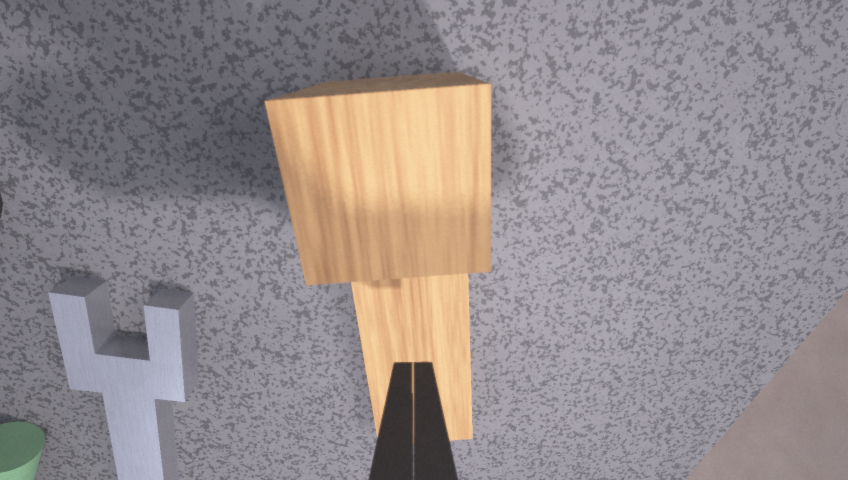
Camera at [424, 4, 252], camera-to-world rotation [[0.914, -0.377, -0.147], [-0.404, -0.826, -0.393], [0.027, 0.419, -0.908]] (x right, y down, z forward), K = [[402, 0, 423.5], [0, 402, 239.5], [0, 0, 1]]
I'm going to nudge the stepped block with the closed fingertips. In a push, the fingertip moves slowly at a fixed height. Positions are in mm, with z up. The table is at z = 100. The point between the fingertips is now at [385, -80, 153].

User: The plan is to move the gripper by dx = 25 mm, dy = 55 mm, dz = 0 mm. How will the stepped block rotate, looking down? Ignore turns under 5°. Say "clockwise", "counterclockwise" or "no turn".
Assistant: no turn

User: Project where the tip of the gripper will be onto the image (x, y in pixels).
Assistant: [411, 194]

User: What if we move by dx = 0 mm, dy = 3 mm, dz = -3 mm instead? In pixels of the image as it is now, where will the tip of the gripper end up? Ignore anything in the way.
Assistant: [409, 361]

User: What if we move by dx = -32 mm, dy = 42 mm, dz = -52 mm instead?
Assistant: [298, 235]

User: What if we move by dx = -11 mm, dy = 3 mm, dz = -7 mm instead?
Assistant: [378, 362]

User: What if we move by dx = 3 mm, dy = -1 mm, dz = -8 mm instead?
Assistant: [422, 357]

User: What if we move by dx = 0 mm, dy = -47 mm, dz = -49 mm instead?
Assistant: [454, 369]
